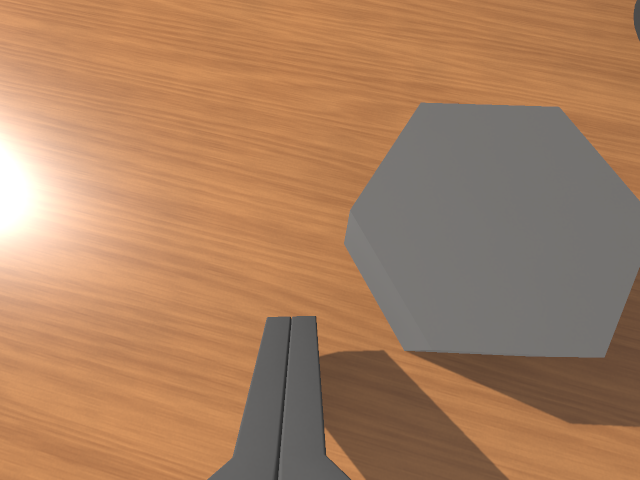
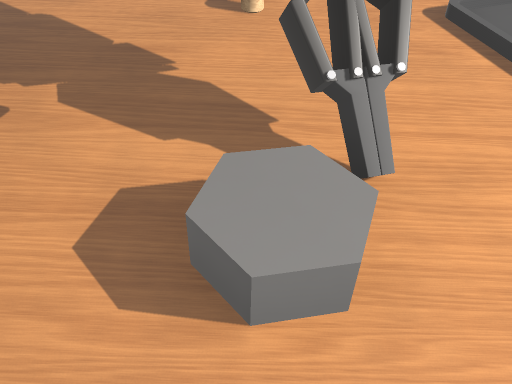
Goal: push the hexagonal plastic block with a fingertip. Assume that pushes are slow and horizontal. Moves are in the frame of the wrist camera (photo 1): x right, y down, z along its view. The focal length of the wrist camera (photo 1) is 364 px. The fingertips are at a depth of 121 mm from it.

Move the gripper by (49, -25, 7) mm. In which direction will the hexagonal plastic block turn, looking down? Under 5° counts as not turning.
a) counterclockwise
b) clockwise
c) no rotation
c
